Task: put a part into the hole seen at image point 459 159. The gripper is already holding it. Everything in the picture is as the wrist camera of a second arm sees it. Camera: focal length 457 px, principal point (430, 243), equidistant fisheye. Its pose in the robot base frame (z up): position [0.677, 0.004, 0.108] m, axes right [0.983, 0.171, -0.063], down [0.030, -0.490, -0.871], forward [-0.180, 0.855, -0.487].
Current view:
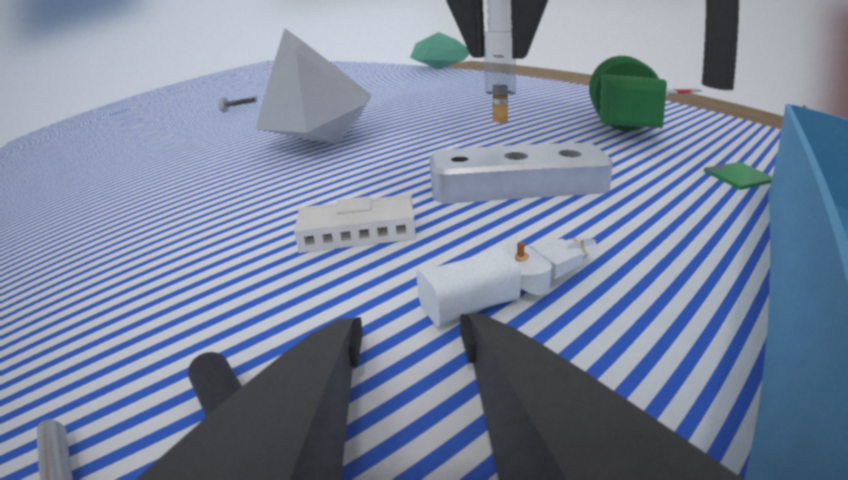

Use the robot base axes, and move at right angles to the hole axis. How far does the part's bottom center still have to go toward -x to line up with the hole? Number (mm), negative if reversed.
15.5

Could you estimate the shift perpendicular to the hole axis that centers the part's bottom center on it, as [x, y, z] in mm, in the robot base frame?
[-15.5, -18.5, 0.0]

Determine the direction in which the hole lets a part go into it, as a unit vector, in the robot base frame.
[0.00, 0.00, -1.00]

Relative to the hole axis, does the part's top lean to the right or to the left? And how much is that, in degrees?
Right, 1 deg

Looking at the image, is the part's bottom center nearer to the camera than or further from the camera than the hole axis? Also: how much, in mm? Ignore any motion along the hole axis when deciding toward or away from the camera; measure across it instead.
Further, 17.2 mm

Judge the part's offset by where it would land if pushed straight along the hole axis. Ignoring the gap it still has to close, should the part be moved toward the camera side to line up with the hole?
Yes

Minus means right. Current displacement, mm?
-16.8 mm

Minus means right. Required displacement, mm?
16.8 mm

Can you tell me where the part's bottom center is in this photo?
(500, 121)

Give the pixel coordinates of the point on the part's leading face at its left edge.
(492, 121)

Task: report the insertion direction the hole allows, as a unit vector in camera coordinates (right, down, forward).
[0.06, 0.87, 0.49]

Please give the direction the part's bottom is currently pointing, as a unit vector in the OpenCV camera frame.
[0.04, 0.89, 0.46]

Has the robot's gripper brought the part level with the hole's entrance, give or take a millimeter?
No

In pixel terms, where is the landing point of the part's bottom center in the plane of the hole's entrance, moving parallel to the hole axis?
(500, 145)

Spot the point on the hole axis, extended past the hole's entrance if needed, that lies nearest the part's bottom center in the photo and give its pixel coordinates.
(458, 132)

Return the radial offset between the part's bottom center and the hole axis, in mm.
24.1 mm
